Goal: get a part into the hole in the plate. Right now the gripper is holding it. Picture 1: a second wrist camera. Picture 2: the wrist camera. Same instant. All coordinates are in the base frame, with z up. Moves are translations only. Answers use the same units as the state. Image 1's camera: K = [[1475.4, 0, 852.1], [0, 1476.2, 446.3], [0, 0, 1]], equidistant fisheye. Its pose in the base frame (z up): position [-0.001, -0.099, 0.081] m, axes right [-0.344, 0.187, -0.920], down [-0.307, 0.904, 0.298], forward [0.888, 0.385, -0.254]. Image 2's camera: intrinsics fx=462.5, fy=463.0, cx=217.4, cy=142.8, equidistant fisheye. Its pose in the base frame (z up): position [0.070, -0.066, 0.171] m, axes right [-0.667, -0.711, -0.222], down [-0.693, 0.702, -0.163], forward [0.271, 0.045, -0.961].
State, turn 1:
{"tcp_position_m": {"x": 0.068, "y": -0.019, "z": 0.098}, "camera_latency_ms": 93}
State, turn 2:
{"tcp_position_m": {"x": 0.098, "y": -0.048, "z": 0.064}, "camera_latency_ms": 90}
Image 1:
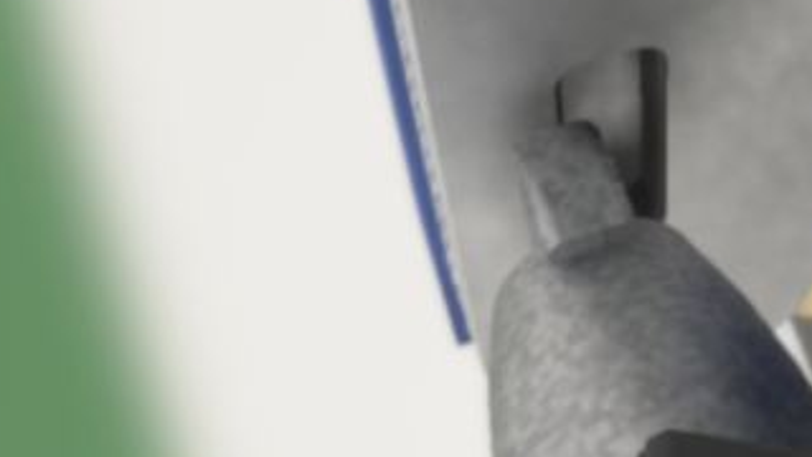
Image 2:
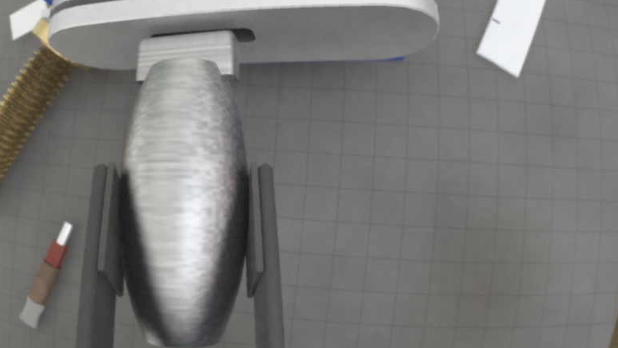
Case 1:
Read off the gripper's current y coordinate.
-0.048 m
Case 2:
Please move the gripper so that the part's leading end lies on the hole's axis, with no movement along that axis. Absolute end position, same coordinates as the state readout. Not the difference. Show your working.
Now at {"x": 0.098, "y": -0.048, "z": 0.064}
Move by {"x": -0.002, "y": -0.002, "z": -0.005}
x: 0.098 - 0.002 = 0.096
y: -0.048 - 0.002 = -0.050
z: 0.064 - 0.005 = 0.059
=> {"x": 0.096, "y": -0.050, "z": 0.059}
